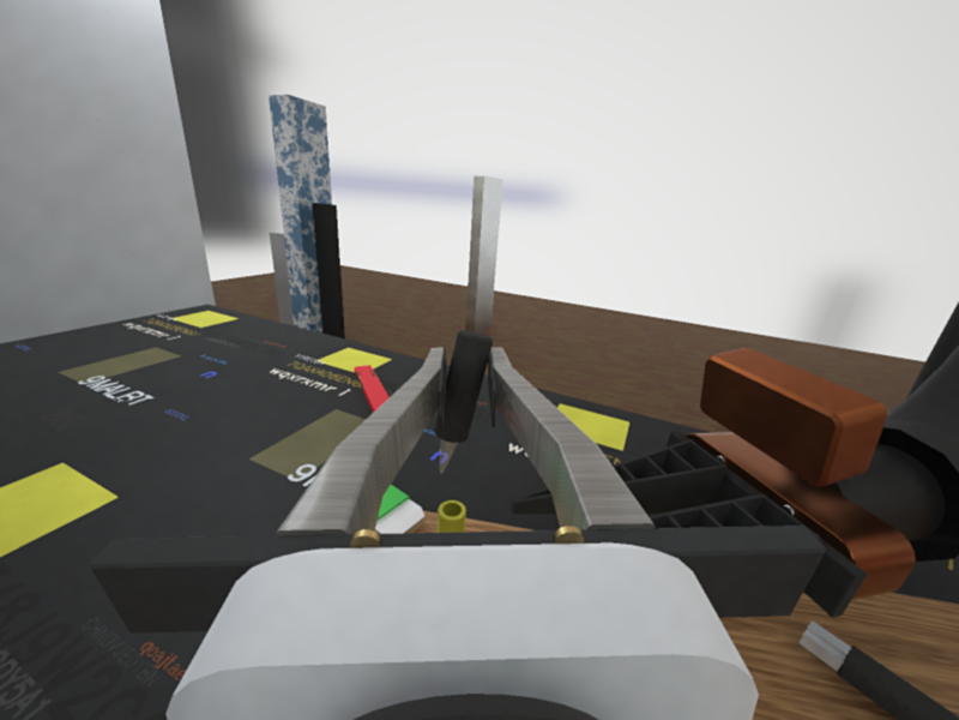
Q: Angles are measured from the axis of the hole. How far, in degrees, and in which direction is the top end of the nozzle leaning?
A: 11° to the right

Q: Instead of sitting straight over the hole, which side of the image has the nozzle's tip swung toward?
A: Left

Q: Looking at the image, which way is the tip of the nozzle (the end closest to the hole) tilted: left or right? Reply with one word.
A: left

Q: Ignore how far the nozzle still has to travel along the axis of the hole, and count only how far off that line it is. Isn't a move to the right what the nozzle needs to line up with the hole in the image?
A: Yes

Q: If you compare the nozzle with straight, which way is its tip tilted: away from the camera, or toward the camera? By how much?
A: Toward the camera, 11 degrees

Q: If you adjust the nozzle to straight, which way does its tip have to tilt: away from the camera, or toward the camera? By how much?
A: Away from the camera, 11 degrees
